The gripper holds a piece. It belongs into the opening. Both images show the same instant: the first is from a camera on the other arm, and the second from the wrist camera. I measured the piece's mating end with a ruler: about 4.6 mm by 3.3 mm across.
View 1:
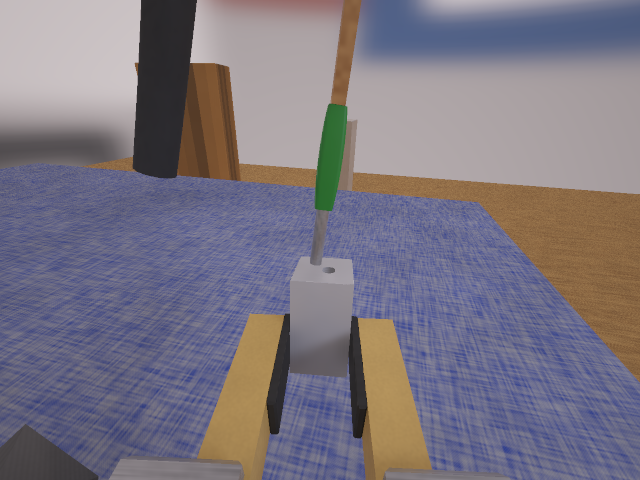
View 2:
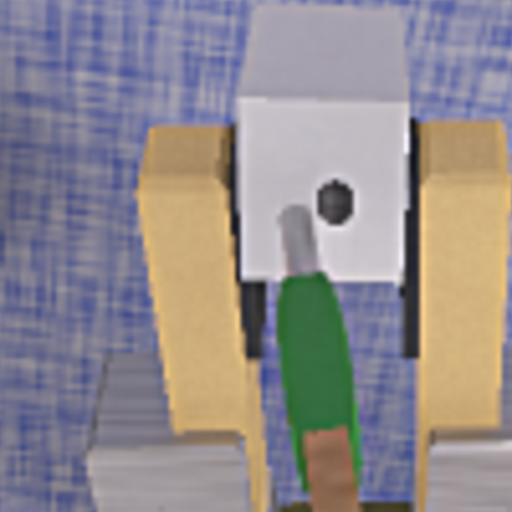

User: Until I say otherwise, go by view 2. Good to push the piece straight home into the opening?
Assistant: No. Tilt the piece's tail end 6° left, pivoting on its tip. Turn it 7° clockwise, as seen from its tail end. Shift the piece 3.8 mm right and 1.4 mm towards the camera. Then guide it straight in.
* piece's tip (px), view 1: (315, 262)
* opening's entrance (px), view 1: (328, 270)
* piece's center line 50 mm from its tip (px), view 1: (343, 61)
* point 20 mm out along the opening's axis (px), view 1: (332, 201)
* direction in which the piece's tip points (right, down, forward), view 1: [-0.14, 0.94, 0.31]
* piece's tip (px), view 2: (296, 224)
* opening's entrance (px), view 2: (335, 202)
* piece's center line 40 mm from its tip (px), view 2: (328, 459)
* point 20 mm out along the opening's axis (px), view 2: (332, 299)
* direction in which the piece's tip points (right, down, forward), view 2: [-0.11, -0.49, 0.86]
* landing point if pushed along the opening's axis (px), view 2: (297, 213)
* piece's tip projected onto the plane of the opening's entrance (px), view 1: (315, 270)

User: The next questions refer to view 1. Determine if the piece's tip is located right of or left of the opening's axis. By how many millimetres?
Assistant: left, 3.9 mm

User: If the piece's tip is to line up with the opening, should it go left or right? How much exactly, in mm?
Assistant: right, 3.9 mm
